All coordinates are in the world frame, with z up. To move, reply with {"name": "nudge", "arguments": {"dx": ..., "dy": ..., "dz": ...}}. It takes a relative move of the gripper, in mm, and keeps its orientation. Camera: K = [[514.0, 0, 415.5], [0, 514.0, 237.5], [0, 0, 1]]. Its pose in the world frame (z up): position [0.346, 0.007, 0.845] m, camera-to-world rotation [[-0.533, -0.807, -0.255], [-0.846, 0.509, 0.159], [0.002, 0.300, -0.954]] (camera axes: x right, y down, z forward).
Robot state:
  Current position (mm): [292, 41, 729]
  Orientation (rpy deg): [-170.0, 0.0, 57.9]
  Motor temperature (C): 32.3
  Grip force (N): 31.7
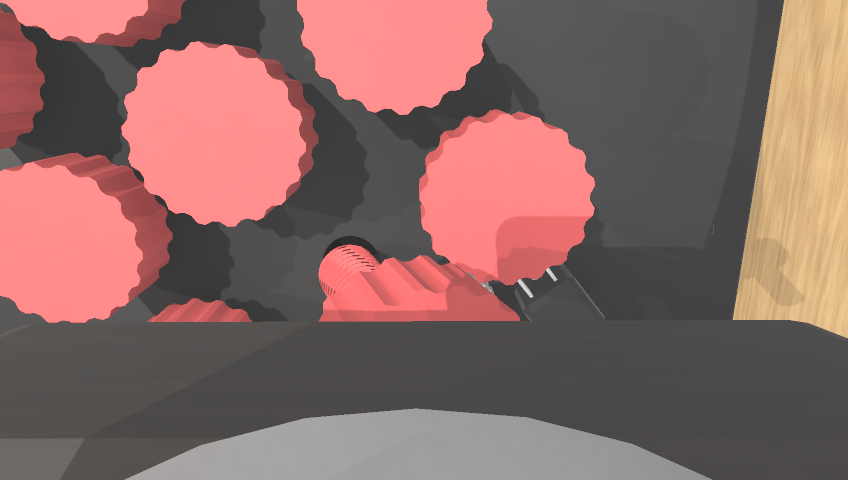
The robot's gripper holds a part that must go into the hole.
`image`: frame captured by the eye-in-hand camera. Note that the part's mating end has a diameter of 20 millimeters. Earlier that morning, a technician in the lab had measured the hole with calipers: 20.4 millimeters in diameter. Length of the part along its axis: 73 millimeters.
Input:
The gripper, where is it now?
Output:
[292, 41, 729]
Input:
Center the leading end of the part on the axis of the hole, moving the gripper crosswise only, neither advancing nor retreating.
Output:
{"name": "nudge", "arguments": {"dx": -1, "dy": 1, "dz": 0}}
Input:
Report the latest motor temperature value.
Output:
32.3 C
